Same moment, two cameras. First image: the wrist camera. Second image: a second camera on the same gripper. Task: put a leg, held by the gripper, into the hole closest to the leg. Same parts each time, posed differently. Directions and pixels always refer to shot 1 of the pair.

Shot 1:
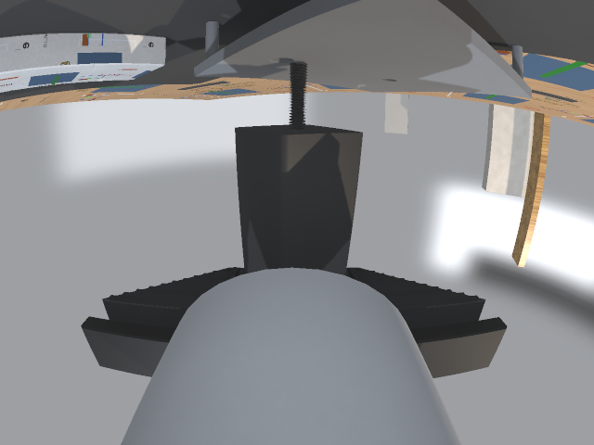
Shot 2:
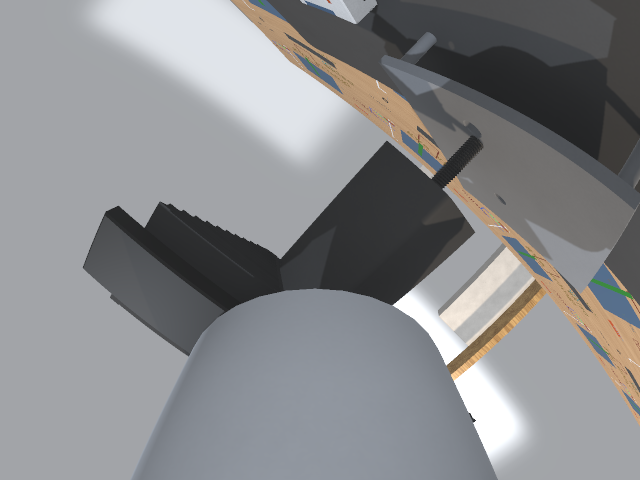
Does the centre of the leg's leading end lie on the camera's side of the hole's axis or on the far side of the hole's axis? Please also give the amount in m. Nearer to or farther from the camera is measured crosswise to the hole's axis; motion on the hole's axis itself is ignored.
Far side, 0.0027 m
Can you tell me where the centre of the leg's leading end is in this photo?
(298, 63)
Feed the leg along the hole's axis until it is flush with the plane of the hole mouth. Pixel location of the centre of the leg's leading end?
(298, 62)
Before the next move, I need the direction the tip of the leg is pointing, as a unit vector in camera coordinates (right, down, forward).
[0.02, -0.92, -0.39]

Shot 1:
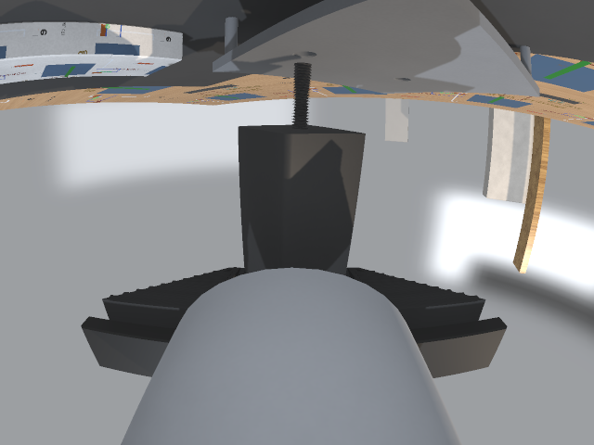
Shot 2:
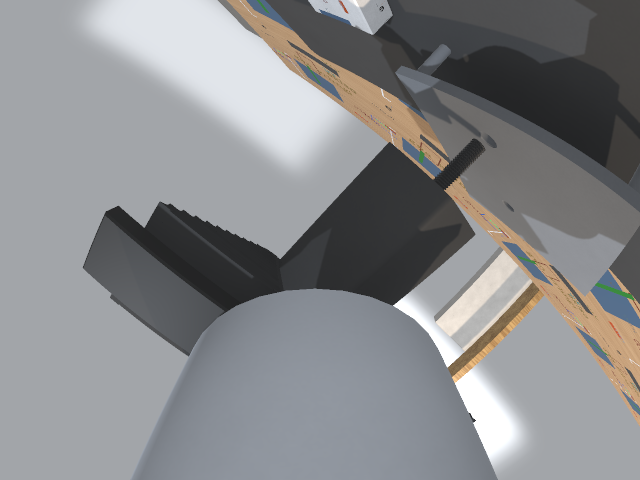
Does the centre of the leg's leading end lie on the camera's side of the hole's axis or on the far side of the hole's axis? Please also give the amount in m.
Far side, 0.0018 m
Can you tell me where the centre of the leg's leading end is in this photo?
(303, 63)
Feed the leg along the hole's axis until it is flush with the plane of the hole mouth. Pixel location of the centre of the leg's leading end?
(303, 55)
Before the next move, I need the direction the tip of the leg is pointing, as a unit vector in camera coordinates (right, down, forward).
[0.04, -0.92, -0.39]

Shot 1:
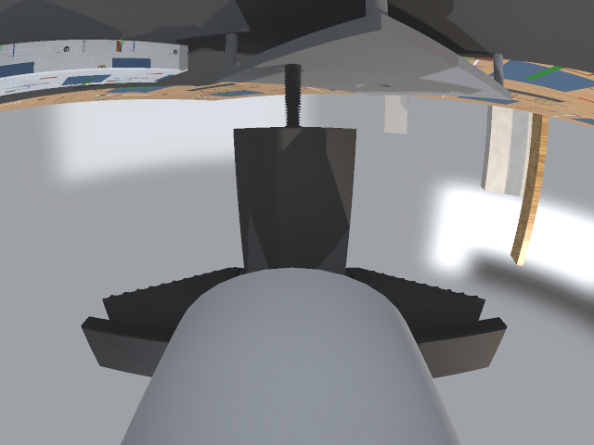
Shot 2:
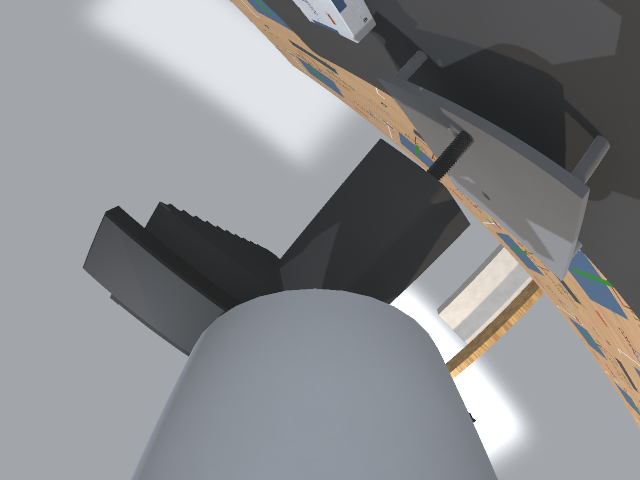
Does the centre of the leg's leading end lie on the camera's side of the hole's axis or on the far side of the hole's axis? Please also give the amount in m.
Camera's side, 0.0111 m
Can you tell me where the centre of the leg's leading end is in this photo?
(292, 65)
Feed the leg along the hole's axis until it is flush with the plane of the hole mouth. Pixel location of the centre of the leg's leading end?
(292, 65)
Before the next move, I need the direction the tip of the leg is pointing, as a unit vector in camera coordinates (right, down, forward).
[0.00, -0.94, -0.33]

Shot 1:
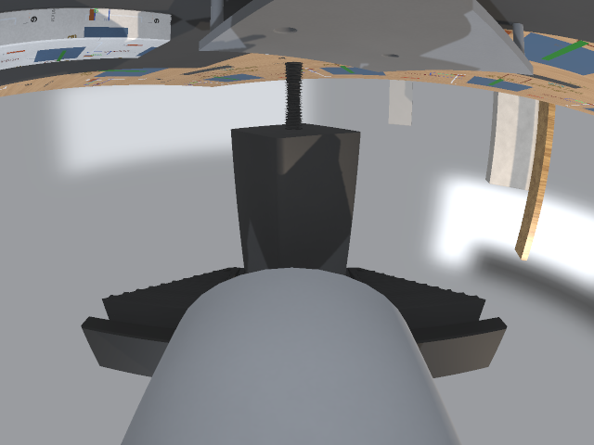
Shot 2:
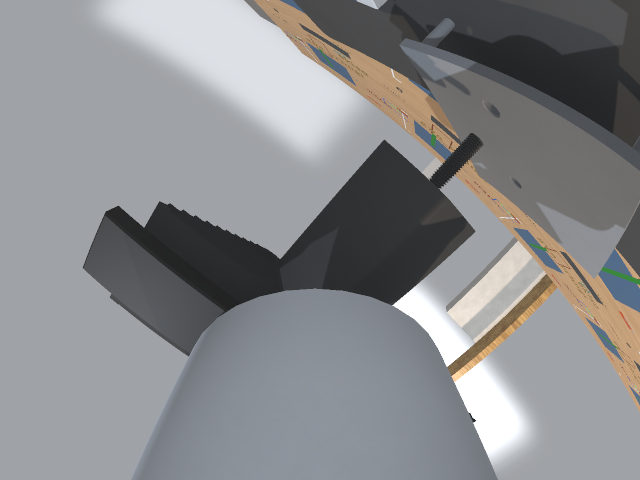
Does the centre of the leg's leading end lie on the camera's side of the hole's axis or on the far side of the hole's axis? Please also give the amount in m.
Camera's side, 0.0010 m
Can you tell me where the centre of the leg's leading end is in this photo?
(293, 62)
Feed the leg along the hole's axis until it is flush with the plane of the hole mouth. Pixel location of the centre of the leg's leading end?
(293, 29)
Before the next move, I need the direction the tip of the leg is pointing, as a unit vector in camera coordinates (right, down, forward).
[0.00, -0.91, -0.42]
